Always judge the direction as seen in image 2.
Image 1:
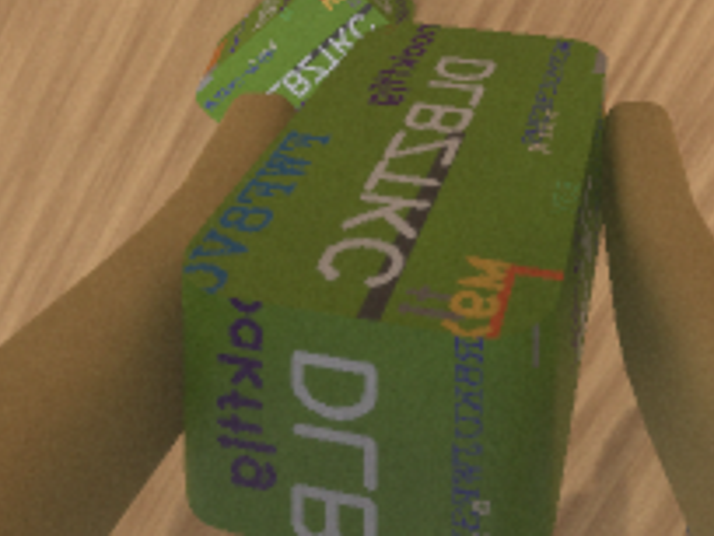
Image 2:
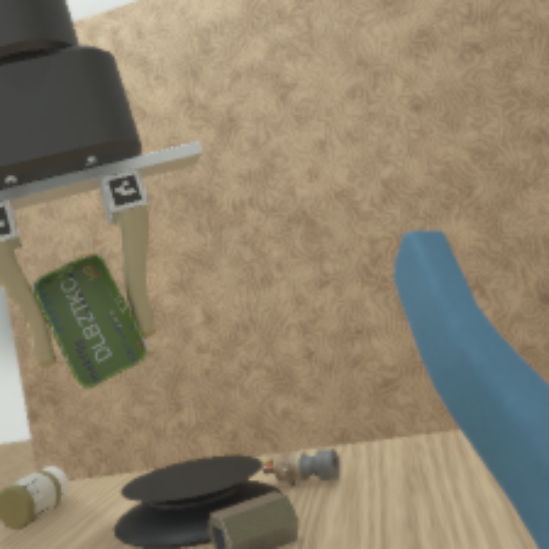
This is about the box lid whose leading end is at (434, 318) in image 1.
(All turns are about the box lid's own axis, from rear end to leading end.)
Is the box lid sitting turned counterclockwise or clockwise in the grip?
counterclockwise
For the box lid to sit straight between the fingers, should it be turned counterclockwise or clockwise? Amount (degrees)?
clockwise, 11°
